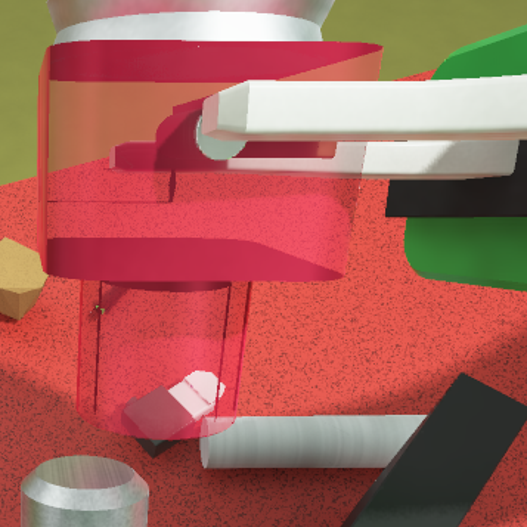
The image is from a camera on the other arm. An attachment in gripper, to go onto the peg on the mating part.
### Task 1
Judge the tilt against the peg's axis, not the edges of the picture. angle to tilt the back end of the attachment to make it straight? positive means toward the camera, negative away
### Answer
-5°
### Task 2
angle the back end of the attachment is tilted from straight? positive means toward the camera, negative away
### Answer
+5°
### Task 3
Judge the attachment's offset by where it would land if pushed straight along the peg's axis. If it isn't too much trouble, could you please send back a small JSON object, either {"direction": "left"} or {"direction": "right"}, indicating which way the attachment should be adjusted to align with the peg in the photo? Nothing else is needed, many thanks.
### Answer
{"direction": "left"}
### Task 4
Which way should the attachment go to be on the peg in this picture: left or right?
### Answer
left
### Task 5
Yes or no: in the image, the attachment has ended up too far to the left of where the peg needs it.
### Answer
No
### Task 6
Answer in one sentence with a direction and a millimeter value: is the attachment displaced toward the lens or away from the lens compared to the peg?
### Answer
It is displaced 12.6 mm away from the lens.
